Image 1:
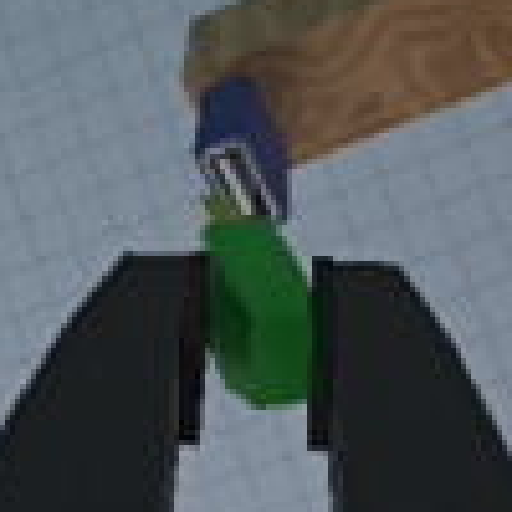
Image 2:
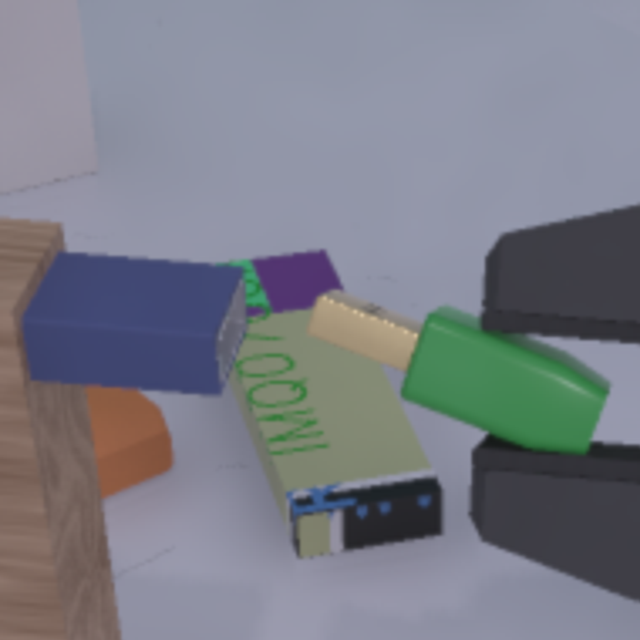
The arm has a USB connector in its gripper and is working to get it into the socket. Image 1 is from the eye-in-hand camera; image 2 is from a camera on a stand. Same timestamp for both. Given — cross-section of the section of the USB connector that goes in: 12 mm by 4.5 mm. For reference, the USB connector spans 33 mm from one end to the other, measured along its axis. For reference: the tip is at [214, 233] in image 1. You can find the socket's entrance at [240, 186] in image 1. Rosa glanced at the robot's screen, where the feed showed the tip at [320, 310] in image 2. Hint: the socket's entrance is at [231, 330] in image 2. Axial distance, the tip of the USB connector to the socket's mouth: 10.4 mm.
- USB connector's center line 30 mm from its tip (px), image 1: [273, 347]
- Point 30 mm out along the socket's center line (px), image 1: [232, 297]
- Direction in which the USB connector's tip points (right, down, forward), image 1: [-0.29, -0.41, 0.87]
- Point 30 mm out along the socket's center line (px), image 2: [493, 352]
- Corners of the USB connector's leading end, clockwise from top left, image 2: [317, 294], [334, 288], [322, 325], [304, 333]
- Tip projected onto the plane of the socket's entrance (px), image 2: [228, 302]
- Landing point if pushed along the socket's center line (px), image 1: [217, 197]
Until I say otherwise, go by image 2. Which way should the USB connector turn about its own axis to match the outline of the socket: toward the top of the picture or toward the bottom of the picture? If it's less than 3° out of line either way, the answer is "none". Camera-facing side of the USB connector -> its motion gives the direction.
Down
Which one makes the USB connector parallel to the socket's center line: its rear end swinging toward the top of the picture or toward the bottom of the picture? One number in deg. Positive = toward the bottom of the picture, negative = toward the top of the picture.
-16
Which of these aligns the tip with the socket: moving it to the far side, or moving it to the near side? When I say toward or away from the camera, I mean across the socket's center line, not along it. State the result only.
Far side
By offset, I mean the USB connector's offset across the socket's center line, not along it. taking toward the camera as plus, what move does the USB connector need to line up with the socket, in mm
-2.1 mm
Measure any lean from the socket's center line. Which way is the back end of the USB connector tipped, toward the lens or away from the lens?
Away from the lens
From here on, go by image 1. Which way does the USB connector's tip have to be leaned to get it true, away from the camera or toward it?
Toward
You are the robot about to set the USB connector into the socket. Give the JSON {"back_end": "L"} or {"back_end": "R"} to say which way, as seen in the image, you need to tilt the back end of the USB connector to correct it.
{"back_end": "L"}
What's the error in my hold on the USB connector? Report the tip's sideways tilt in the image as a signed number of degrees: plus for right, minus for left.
-16°
